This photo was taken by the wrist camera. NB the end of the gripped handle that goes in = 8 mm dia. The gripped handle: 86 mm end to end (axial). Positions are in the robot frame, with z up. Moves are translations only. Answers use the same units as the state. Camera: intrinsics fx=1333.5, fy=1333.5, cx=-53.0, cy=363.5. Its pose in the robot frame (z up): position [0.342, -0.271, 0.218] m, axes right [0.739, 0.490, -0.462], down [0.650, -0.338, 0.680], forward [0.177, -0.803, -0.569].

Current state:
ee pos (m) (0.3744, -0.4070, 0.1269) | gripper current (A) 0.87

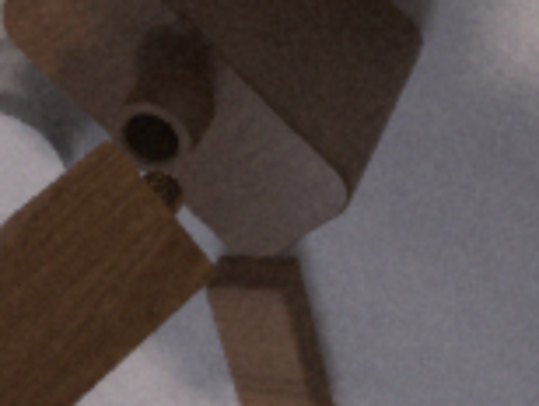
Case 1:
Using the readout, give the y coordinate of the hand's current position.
-0.4070

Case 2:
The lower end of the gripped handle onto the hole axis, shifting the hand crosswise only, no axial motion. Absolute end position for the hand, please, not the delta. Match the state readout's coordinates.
(0.3691, -0.4106, 0.1269)
